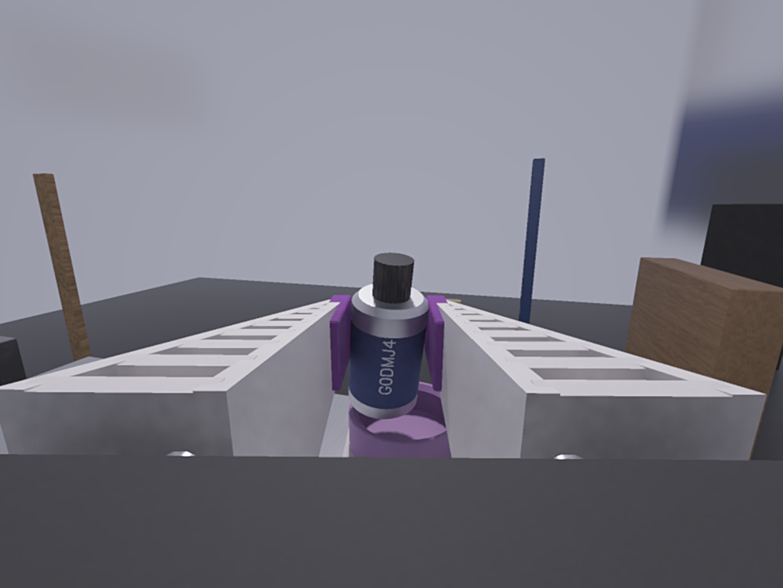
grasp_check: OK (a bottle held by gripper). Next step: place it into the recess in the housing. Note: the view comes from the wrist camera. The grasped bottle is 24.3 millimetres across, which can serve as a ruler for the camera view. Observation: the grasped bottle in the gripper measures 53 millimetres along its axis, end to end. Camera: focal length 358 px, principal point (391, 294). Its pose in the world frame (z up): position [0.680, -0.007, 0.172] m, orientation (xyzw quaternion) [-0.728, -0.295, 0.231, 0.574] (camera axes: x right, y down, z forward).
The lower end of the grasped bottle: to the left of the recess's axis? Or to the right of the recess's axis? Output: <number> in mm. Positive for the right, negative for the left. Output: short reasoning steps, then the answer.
Bottom at (382, 398), recess at (405, 406)
Gap along the axis ≈ 3.1 mm
Pushed straight in, it lands at (382, 406)
Its miss has a component of 23.2 px to the left
Scale that way ≈ 2.78 px/mm
Offset = 23.2 / 2.78 = 8.3 mm
Final answer: -8.3
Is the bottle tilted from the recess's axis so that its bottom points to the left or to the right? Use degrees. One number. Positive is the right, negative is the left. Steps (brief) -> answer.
Bottom at (382, 398)
50 mm back along its center line: (393, 267)
If it were straight, that would be at (381, 259)
The difference has a component of 12.3 px to the right
At about 3.19 px/mm, that's 12.3 / 3.19 = 3.9 mm
Its tail end leans asin(3.9 / 50) = 4° that way, so its bottom points to the left
Final answer: -4
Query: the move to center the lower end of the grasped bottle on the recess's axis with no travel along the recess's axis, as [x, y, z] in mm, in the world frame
[6.1, 5.7, 0.0]
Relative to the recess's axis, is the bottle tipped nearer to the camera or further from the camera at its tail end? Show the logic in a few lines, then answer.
If it were straight, the bottle would be seen about 60° from end-on
It's seen about 50° from end-on
Its tail end leans 60 - 50 = 10° nearer to the camera, so its bottom points further from the camera
Final answer: Nearer
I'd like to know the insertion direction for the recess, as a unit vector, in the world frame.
[0.00, 0.00, -1.00]
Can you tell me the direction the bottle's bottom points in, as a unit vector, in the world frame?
[-0.18, 0.08, -0.98]
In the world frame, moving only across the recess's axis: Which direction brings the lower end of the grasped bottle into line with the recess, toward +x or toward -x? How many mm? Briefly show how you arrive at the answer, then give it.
Move to the right ≈ 8.4 mm, along [0.73, 0.69, 0.00]
Move further from the camera ≈ -0.1 mm, along [-0.69, 0.73, 0.00]
x: 8.4 × 0.73 + -0.1 × -0.69 = 6.2 mm
Final answer: +x, 6.2 mm
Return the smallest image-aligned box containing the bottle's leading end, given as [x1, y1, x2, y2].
[354, 380, 410, 419]
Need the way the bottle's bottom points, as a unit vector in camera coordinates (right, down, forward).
[-0.08, 0.91, 0.40]
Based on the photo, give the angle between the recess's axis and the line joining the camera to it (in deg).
59°
